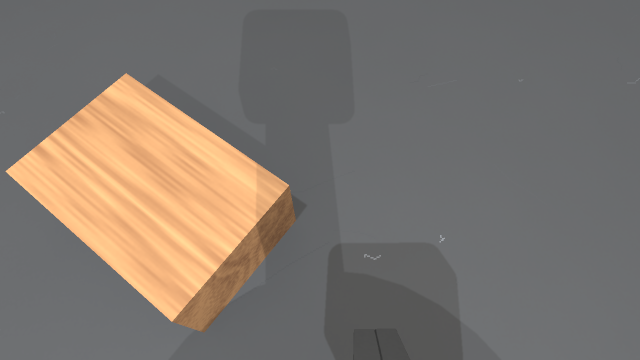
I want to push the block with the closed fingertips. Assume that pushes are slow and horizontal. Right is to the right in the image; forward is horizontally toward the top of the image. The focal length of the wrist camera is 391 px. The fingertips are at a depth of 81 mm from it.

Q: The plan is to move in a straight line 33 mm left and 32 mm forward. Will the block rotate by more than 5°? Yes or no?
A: Yes

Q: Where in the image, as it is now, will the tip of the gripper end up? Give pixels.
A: (229, 213)
